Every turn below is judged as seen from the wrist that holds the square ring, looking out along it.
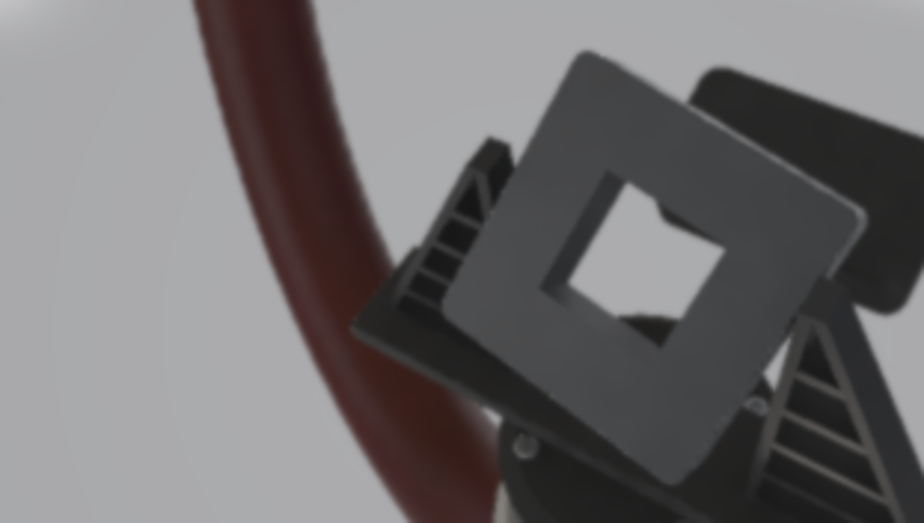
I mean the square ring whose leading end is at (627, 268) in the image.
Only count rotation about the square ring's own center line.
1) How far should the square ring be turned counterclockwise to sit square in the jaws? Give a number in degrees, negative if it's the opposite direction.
-10
